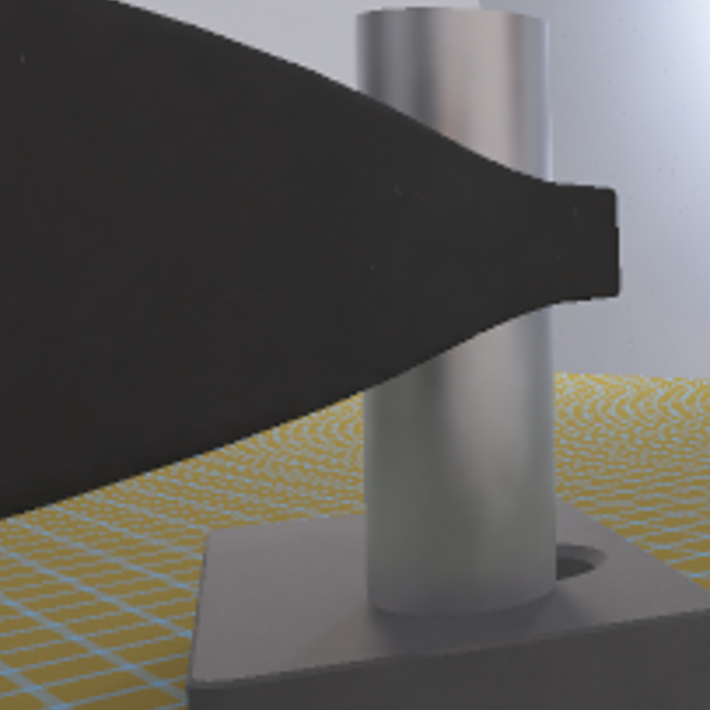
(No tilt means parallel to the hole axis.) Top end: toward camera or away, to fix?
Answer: away

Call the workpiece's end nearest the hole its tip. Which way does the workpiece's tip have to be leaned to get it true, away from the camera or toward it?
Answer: Toward

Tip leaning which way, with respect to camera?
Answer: Away from the camera.

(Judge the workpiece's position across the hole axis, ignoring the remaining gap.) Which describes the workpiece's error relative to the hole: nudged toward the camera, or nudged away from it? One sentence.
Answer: It's nudged toward the camera.

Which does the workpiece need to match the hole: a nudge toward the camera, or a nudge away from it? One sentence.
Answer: It needs a nudge away from the camera.

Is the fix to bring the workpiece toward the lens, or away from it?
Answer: Away from the lens, 14.0 mm.

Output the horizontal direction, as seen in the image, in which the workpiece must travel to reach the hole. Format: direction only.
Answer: right

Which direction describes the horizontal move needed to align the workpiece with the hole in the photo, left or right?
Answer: Right

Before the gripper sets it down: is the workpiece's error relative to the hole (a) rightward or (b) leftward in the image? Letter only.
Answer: b
